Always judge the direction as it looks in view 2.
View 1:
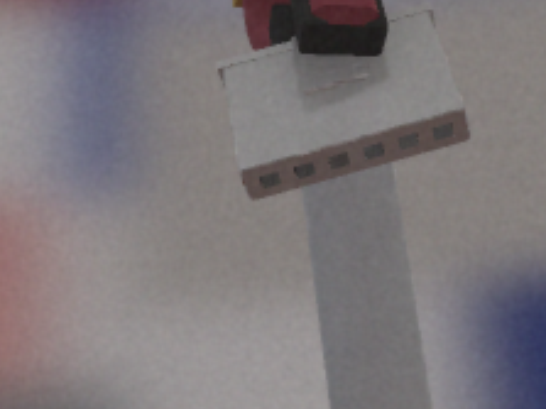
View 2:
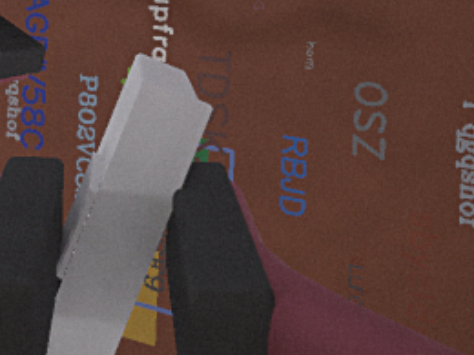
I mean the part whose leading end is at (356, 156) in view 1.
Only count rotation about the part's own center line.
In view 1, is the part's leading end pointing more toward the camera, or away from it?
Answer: toward

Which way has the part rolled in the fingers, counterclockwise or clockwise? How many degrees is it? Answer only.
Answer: clockwise, 21°
